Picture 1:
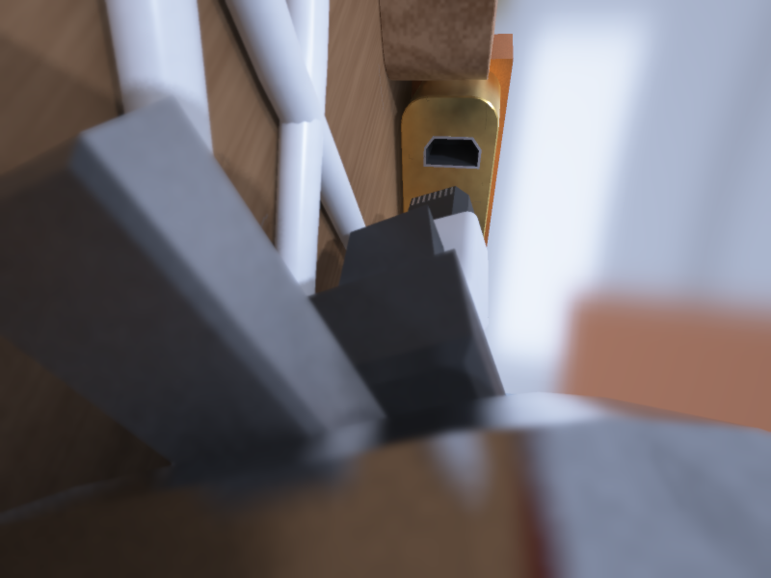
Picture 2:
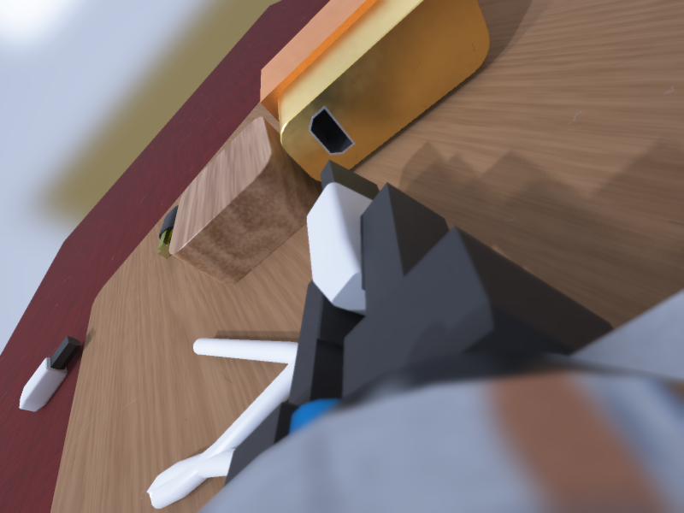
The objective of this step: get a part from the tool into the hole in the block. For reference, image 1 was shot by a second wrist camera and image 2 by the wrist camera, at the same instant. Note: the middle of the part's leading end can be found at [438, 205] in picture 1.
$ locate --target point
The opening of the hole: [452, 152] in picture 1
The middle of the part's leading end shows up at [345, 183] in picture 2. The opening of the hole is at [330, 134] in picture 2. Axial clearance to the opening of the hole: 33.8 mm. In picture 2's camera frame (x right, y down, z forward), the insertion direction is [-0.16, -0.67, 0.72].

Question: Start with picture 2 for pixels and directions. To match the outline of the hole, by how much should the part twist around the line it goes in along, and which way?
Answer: Clockwise, 20°.
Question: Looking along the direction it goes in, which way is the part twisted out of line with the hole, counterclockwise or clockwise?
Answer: It's twisted 20° counterclockwise out of line.
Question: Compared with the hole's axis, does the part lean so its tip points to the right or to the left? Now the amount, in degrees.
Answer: Right, 1 deg
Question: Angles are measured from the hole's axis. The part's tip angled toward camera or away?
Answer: away
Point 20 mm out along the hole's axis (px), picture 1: [444, 181]
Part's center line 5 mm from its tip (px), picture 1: [436, 216]
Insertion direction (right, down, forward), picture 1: [0.23, -0.65, 0.72]
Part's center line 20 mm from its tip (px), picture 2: [357, 224]
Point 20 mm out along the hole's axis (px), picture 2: [338, 160]
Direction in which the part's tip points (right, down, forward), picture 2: [-0.13, -0.65, 0.75]
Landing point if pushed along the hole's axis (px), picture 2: [329, 134]
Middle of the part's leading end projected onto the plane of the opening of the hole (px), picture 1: [452, 152]
